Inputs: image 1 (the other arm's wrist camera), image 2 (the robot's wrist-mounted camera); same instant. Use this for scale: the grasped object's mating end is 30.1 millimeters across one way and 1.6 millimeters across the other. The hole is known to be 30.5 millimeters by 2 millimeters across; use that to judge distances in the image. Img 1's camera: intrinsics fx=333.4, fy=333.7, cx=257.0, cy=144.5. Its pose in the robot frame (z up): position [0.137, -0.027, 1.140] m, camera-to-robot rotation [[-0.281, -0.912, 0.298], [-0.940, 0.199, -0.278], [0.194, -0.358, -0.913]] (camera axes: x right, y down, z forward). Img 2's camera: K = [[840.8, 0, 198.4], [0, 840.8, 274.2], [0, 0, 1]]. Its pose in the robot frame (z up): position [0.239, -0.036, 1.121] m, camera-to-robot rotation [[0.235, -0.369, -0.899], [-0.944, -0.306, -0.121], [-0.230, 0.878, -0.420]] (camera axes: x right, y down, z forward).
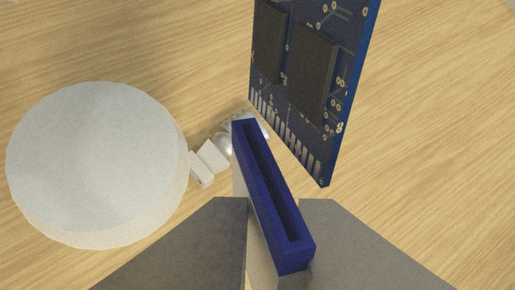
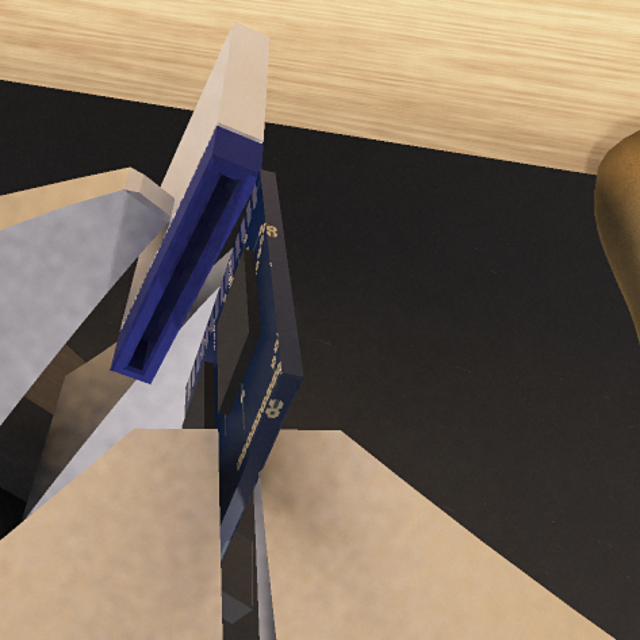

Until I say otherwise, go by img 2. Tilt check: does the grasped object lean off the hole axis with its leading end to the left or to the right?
Left

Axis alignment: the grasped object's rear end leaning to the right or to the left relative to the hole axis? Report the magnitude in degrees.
Right, 4°

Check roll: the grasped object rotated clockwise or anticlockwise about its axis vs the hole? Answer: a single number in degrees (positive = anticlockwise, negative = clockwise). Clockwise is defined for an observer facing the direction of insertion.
+7

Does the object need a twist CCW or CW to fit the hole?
It needs a 7° twist CW.

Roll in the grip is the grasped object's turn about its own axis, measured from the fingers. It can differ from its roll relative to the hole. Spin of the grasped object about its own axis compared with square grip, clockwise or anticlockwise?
Clockwise

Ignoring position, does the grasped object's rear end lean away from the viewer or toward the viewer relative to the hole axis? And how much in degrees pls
Toward, 3°

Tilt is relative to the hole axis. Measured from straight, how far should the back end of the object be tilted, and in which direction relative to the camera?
3°, away from the camera

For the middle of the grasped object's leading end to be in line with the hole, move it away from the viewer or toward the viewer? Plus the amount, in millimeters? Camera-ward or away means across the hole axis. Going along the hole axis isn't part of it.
Away, 3.2 mm

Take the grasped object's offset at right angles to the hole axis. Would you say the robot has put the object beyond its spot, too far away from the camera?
No
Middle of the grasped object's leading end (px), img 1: x=281, y=136
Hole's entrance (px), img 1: x=266, y=170
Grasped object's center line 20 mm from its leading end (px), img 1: x=297, y=32
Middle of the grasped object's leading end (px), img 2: x=226, y=288
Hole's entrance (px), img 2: x=177, y=283
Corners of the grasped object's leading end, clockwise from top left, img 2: x=259, y=168, x=275, y=171, x=198, y=388, x=185, y=386
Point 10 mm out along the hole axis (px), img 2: x=167, y=340
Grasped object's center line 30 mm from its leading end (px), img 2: x=232, y=505
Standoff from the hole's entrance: 3.8 mm
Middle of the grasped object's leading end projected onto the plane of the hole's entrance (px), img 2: x=228, y=268
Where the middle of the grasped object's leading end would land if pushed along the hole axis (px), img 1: x=280, y=150
